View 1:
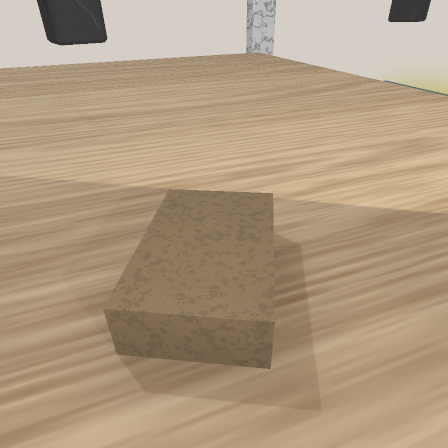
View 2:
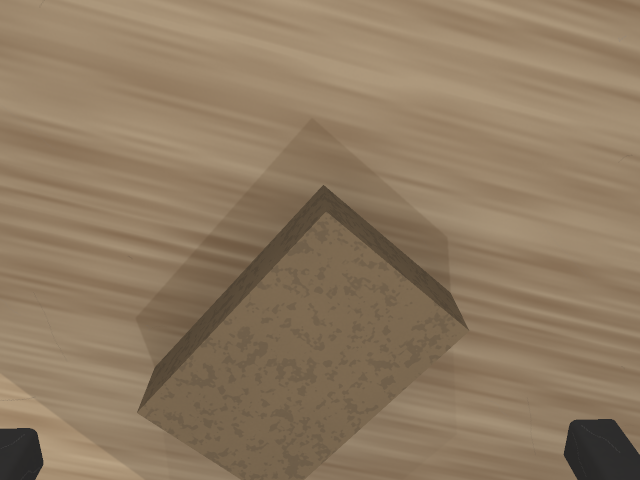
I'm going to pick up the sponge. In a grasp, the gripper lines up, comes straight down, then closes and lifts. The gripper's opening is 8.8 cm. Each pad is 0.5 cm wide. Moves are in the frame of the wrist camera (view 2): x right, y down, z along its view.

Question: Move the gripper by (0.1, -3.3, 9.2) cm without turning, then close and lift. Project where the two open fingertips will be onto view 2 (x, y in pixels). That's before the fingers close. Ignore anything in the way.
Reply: (177, 244) and (452, 242)

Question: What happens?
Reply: It slips out as the fingers close.
